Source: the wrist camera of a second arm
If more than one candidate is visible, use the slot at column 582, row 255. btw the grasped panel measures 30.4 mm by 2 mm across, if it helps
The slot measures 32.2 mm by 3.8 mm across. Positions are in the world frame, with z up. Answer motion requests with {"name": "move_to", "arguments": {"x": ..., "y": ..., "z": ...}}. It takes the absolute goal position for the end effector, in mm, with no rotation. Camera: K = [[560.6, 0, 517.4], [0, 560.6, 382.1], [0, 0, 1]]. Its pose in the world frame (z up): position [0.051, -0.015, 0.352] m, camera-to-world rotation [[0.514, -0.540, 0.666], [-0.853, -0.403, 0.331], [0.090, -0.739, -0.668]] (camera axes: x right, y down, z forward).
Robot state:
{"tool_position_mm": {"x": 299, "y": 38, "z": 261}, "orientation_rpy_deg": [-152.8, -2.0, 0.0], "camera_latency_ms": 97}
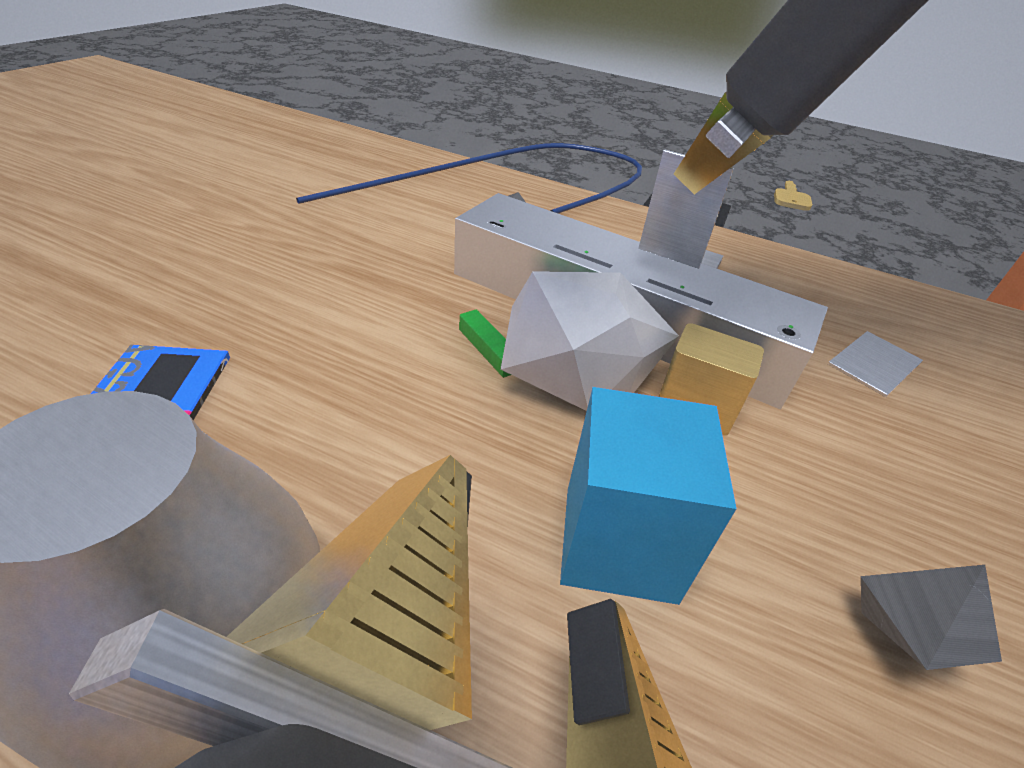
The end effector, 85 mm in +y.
{"name": "move_to", "arguments": {"x": 299, "y": 123, "z": 261}}
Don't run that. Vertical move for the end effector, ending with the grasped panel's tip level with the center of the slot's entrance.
{"name": "move_to", "arguments": {"x": 299, "y": 38, "z": 251}}
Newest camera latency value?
97 ms
